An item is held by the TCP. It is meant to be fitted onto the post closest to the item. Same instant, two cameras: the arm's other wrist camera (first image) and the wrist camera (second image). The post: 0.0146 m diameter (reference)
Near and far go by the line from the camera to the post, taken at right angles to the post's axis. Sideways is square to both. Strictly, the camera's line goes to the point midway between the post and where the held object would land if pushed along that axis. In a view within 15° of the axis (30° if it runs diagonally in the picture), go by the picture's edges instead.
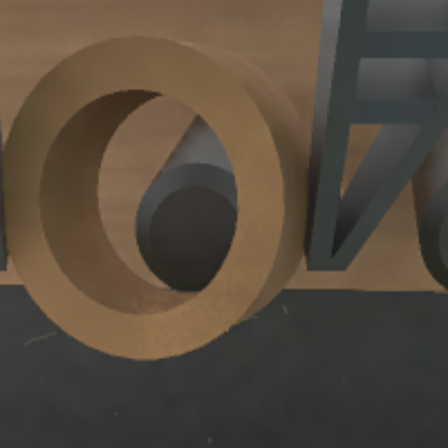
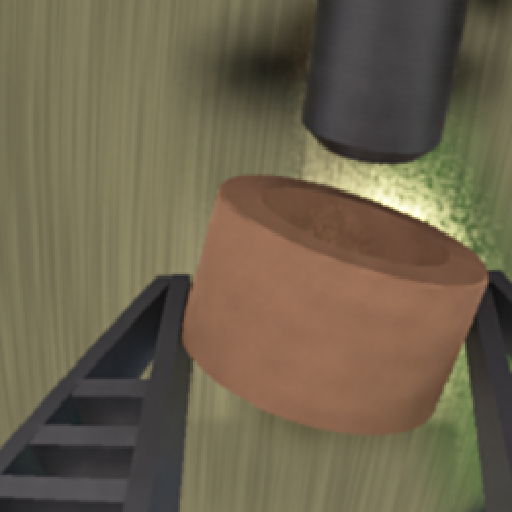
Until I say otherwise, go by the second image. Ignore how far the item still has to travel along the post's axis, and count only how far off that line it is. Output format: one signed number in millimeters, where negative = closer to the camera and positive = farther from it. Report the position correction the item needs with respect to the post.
5.8

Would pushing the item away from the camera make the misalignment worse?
No

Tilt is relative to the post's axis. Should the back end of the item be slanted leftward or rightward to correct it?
It should be slanted rightward.

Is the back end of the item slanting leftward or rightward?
It slants leftward.

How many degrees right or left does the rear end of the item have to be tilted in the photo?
9° right.

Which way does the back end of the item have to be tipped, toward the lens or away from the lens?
Away from the lens

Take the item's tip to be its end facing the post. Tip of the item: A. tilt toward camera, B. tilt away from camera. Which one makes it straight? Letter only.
A

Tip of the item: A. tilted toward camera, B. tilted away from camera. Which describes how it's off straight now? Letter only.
B
